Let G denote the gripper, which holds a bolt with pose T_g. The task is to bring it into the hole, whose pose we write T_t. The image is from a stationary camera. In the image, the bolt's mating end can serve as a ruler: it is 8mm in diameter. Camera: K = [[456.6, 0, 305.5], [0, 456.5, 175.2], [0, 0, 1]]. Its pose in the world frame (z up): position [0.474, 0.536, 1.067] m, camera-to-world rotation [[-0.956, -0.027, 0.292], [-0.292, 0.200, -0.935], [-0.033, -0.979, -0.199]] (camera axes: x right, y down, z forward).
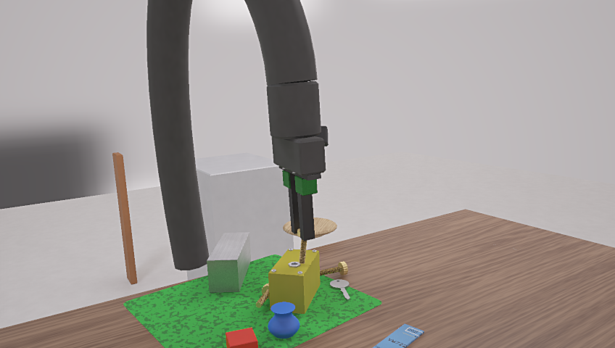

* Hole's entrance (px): (294, 263)
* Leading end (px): (301, 262)
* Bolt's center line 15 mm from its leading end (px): (303, 251)
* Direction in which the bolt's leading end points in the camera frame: [-0.10, 0.98, 0.15]
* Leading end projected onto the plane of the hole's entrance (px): (301, 263)
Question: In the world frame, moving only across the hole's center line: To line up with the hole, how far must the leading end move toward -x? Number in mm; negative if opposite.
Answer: -9.0
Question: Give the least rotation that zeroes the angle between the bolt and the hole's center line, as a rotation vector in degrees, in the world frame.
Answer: [-5, 6, 0]
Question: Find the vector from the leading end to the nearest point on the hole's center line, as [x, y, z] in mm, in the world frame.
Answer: [9.0, 3.3, 0.0]
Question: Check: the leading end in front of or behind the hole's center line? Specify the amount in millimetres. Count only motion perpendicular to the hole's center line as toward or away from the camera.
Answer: Can't tell exactly from this view: probably between 3.0 mm in front and 12.0 mm behind. A closer look or another angle would help.
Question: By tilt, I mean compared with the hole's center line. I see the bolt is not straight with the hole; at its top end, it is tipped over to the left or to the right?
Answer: It is tipped to the right.
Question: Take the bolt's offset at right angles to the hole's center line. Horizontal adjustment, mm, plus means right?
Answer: -9.6 mm
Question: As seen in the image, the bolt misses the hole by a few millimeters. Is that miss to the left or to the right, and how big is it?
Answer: To the right, 9.6 mm
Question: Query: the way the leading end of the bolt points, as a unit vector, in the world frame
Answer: [0.11, 0.09, -0.99]
